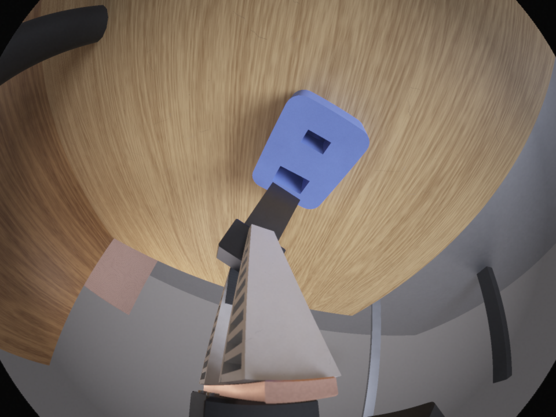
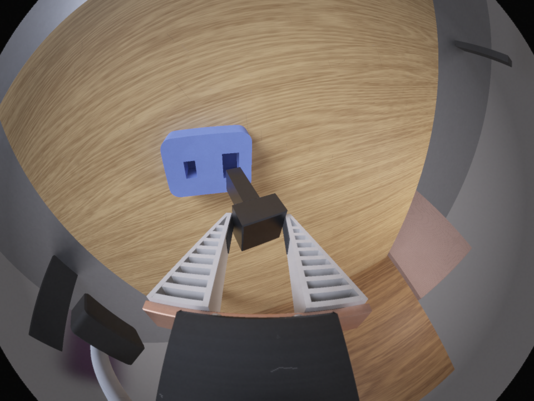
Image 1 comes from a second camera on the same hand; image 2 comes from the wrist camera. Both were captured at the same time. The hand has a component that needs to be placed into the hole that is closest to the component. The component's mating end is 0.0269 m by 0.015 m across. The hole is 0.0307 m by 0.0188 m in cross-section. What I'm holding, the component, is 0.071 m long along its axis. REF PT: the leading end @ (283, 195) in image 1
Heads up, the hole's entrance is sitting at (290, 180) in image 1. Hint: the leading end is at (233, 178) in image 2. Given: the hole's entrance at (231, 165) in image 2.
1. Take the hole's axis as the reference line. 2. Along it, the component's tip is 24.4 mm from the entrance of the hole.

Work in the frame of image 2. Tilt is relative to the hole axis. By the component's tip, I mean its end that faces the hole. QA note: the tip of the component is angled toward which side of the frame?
Left
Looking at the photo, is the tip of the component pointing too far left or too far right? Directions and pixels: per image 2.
It's pointing too far left.
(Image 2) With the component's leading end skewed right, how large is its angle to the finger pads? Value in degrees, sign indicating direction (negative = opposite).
-26
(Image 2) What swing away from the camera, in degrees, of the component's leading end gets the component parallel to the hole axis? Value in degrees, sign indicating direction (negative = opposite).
11
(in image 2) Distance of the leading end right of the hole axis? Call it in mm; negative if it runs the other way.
-0.7
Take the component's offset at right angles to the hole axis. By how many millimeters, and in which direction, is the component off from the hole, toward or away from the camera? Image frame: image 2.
2.7 mm away from the camera
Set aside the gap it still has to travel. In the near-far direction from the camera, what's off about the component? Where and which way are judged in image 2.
It's too far from the camera.
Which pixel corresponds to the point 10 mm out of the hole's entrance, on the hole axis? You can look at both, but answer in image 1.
(289, 186)
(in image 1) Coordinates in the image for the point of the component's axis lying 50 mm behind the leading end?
(254, 243)
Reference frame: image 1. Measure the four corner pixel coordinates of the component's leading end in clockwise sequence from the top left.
(272, 181), (300, 199), (293, 207), (267, 191)
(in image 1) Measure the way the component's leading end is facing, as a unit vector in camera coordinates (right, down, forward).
[0.43, -0.72, 0.54]
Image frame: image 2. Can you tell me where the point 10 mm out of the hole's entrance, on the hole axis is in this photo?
(231, 169)
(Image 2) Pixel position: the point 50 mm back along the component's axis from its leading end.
(253, 214)
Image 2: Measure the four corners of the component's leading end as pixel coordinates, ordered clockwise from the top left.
(225, 170), (240, 166), (239, 186), (226, 190)
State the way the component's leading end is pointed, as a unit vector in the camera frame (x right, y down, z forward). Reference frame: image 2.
[-0.46, -0.68, 0.58]
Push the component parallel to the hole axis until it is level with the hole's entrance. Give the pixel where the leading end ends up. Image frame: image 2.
(230, 167)
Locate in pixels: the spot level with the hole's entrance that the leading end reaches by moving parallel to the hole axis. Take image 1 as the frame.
(288, 178)
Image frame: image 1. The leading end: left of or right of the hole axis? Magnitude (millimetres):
left, 2.6 mm
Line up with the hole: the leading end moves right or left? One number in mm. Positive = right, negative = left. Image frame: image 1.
2.6
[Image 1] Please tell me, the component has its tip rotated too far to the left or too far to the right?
Too far to the right.
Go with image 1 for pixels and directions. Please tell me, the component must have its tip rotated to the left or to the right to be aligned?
To the left.
